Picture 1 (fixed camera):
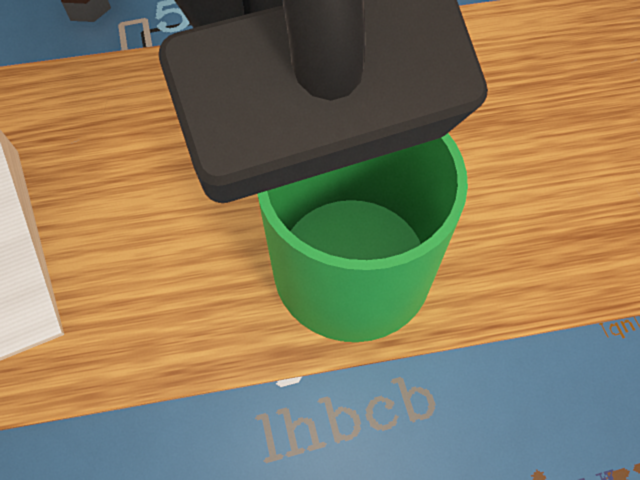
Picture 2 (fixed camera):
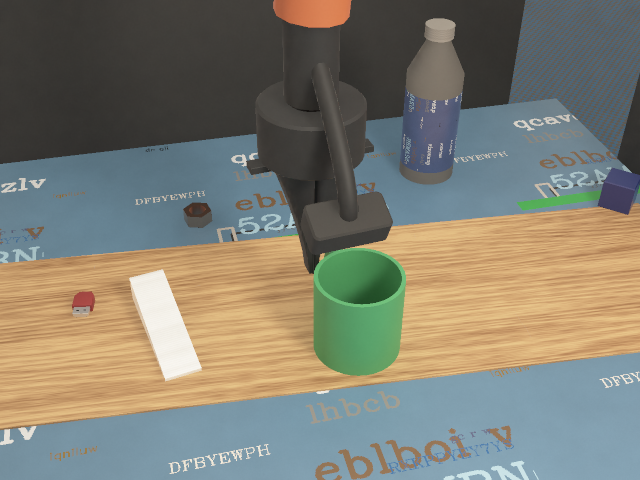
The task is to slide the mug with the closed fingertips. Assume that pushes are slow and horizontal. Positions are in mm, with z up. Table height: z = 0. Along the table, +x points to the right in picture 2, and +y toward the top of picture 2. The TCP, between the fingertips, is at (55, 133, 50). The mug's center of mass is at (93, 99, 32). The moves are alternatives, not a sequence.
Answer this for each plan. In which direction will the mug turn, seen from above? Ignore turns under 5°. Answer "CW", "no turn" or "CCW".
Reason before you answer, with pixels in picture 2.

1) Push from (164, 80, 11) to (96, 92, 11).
Center of mass: (355, 311)
Path: (439, 346) to (358, 335)
Looking along the push, its line passes 6 mm left of the center of mass.
Pushing on the left turns it clockwise.
Answer: CW

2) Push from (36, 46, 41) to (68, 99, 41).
Center of mass: (355, 311)
Path: (285, 347) to (326, 303)
Looking along the push, its line passes 21 mm left of the center of mass.
Pushing on the left turns it clockwise.
Answer: CW

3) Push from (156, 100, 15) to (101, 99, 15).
Center of mass: (355, 311)
Path: (428, 326) to (363, 326)
The line of the push goes through the center of mass.
That leaves almost no lever to turn it.
Answer: no turn
